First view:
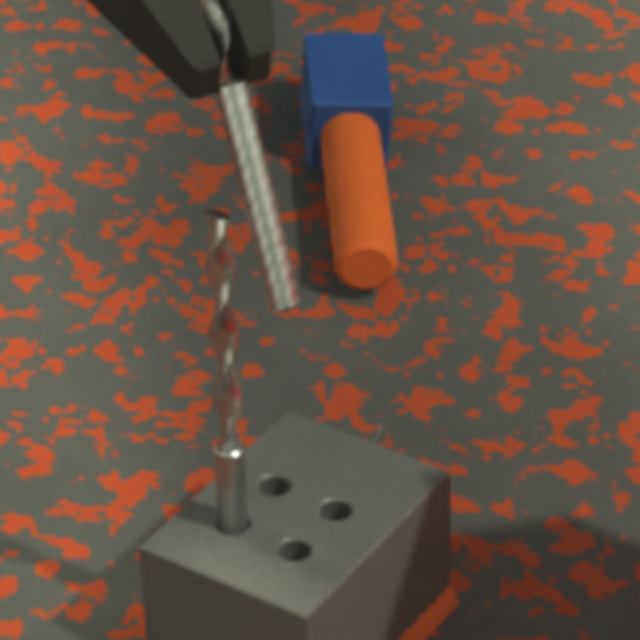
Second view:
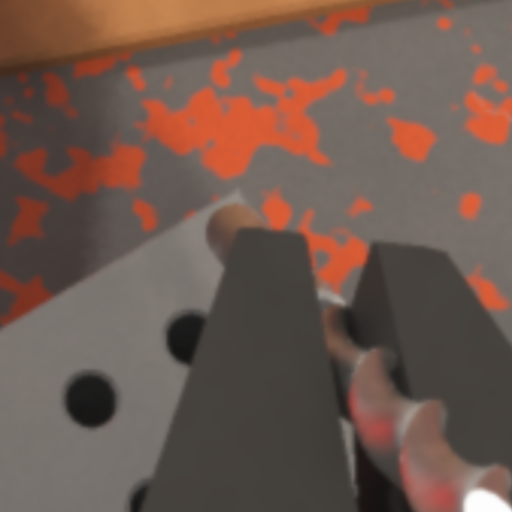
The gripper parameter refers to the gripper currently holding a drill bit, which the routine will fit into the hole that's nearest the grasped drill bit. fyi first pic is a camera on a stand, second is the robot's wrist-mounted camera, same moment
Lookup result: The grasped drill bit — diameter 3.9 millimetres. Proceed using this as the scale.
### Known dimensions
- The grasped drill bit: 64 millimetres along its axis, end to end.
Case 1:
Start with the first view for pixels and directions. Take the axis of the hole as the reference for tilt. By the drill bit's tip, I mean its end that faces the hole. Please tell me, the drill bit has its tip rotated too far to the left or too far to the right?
Too far to the right.
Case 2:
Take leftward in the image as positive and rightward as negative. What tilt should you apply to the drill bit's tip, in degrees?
12°
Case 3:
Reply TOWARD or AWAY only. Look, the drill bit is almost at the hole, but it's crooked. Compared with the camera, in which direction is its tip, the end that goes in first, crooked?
TOWARD
